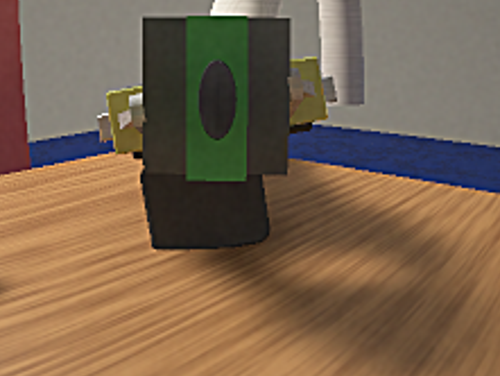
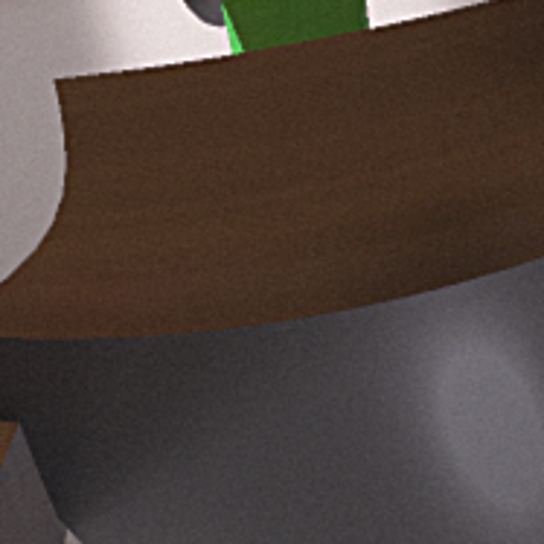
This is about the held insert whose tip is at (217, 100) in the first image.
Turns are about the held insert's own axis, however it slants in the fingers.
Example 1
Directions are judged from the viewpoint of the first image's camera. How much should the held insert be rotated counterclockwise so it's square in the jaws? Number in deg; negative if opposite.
10.3
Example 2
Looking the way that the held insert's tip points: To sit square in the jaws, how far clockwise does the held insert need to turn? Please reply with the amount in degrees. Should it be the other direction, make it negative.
10.3
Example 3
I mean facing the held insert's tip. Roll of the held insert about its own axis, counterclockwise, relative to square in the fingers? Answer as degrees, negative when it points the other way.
-10.3
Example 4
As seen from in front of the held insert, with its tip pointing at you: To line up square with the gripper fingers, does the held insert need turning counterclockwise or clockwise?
Counterclockwise
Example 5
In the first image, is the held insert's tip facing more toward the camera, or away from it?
Toward
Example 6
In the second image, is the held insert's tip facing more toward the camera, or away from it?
Away
